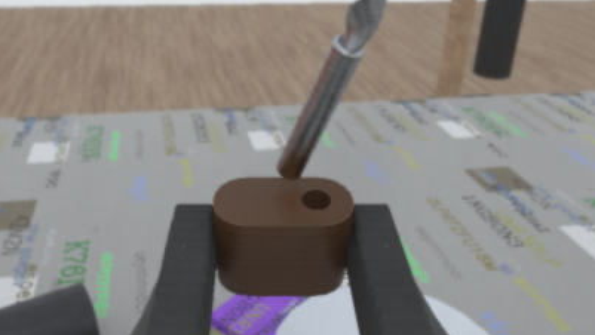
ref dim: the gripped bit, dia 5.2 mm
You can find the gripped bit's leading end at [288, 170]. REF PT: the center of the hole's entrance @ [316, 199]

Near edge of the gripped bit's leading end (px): [287, 178]
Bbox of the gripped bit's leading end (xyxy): [278, 162, 298, 179]
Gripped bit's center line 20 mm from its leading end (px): [323, 99]
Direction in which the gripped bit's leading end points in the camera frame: [-0.26, 0.64, 0.72]
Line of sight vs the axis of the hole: 47°
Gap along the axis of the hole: 2.8 mm
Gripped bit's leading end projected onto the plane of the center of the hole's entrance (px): [288, 181]
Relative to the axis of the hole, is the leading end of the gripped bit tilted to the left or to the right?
Left
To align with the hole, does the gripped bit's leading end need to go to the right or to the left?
Right
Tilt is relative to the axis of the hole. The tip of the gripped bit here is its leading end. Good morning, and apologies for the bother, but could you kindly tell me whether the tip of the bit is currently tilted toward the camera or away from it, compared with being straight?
Away
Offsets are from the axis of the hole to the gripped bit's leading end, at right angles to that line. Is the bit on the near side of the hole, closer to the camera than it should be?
No
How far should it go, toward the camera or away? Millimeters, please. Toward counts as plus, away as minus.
+4.6 mm
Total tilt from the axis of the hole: 19°
